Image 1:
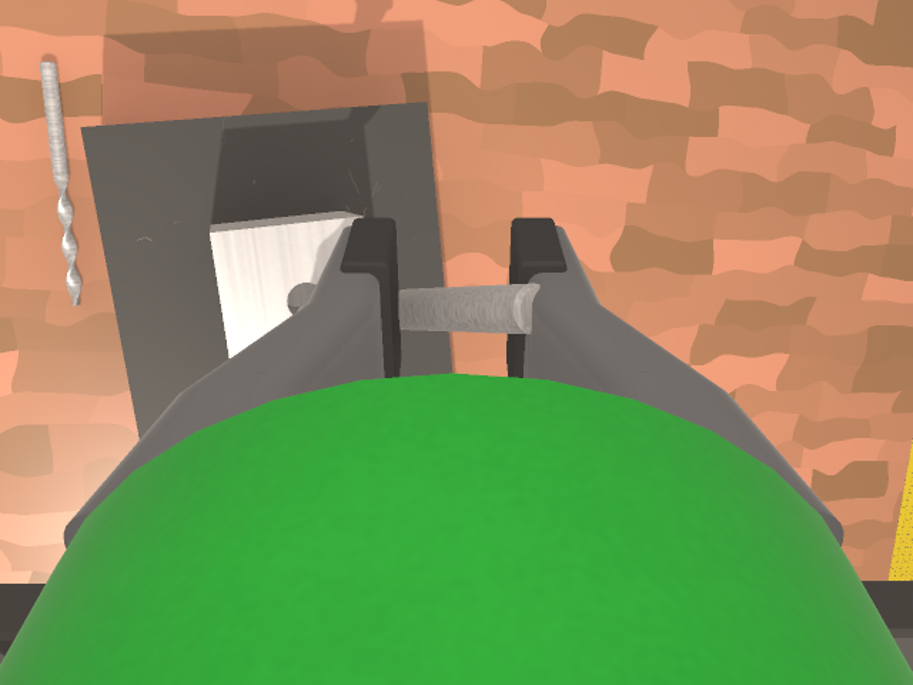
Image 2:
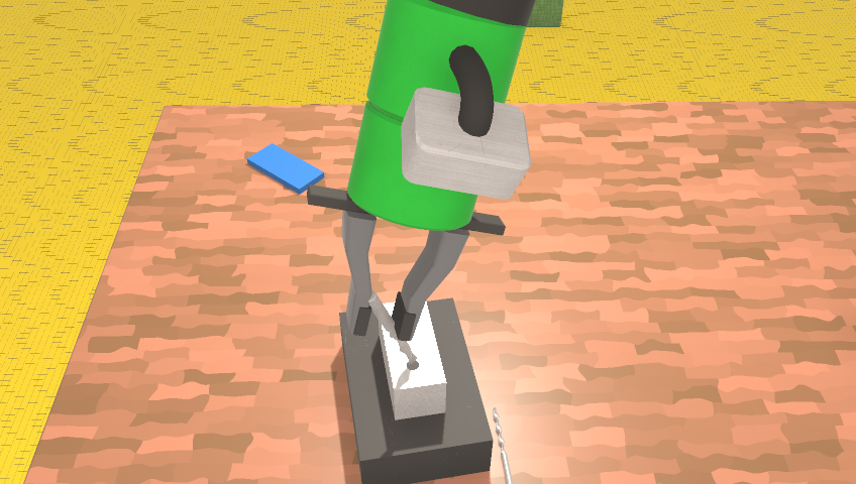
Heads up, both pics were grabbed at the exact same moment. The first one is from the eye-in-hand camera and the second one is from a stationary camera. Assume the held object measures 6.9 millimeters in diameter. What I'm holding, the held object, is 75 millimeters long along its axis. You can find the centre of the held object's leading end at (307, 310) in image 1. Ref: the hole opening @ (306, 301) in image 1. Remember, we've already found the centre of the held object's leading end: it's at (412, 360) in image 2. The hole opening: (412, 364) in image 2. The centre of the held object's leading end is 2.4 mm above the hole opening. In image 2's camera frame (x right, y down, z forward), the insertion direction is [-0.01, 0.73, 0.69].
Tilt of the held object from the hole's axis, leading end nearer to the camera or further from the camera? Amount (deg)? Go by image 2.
9° further

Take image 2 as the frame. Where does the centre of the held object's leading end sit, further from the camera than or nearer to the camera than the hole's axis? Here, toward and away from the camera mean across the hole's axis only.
Further

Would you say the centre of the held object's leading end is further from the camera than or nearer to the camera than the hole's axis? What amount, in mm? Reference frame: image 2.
1 mm further

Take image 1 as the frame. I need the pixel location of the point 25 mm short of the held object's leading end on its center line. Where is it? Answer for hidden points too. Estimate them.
(363, 309)

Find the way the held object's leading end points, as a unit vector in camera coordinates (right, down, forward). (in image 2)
[0.29, 0.58, 0.76]

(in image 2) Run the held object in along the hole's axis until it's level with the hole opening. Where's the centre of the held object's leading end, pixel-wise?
(412, 362)

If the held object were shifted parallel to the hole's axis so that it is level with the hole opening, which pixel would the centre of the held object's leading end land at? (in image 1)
(306, 308)
